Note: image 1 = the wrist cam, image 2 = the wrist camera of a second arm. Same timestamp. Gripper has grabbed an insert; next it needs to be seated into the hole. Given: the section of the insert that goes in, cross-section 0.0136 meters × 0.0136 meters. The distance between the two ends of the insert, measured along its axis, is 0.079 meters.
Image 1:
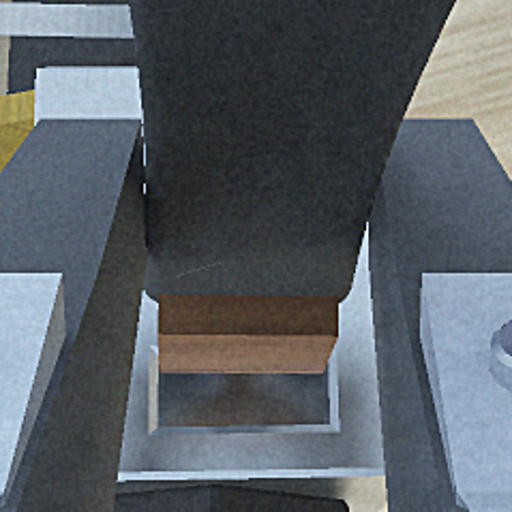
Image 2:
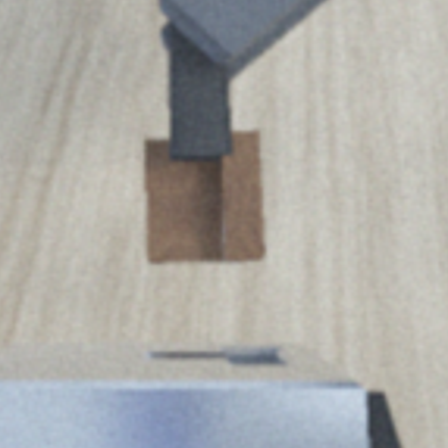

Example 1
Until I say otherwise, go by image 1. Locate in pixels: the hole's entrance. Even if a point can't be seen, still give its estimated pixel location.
(243, 338)

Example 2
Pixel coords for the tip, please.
(241, 294)

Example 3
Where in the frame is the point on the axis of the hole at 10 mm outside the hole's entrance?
(243, 315)

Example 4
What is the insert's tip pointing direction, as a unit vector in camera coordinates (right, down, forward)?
[-0.06, 0.40, 0.91]

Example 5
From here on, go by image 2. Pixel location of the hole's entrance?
(218, 355)

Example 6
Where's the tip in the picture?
(203, 262)

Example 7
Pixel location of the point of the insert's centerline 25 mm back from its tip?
(196, 61)

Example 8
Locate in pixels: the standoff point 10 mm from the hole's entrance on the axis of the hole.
(217, 267)

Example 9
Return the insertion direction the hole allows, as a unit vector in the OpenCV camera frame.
[0.00, 0.97, -0.22]

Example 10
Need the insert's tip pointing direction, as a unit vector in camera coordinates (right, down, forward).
[0.02, 0.97, -0.26]

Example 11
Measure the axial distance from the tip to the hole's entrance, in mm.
10.6 mm

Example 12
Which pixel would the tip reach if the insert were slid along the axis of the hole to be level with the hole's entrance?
(204, 355)

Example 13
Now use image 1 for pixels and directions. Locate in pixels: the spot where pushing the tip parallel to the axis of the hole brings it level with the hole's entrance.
(241, 320)

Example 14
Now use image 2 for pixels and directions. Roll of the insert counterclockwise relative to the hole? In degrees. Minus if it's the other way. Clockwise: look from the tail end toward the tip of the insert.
-1

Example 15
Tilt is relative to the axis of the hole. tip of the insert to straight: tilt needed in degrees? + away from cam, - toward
+2°

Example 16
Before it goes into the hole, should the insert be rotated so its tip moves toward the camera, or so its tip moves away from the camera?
It should be rotated so its tip moves away from the camera.

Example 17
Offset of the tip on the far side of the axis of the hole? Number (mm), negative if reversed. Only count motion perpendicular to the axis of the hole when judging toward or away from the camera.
-0.2

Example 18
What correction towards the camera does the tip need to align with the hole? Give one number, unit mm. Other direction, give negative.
-0.2

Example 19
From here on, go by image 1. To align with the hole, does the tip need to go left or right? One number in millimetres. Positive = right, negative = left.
0.1

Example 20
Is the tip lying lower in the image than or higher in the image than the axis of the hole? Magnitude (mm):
Higher, 1.6 mm

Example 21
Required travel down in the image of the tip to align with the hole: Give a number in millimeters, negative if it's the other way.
1.6
